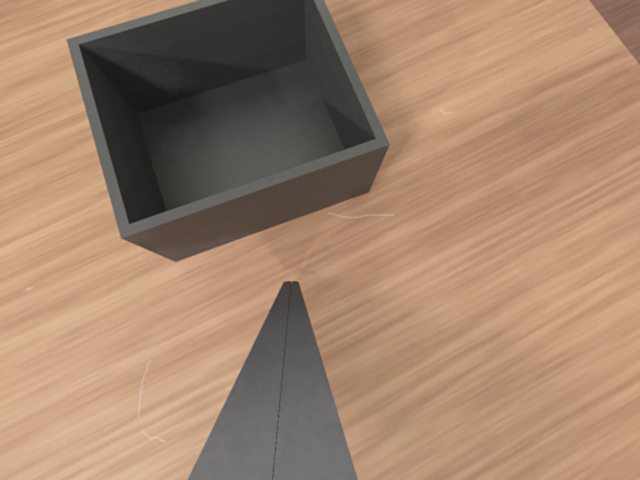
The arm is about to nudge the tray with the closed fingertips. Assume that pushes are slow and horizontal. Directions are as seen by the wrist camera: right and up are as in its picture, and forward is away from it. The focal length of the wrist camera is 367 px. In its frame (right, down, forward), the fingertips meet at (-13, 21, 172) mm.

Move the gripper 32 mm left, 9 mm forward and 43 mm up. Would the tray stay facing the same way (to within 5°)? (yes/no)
no

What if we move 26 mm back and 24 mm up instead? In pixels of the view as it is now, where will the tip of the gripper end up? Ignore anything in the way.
(286, 232)

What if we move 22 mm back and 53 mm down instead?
(287, 422)
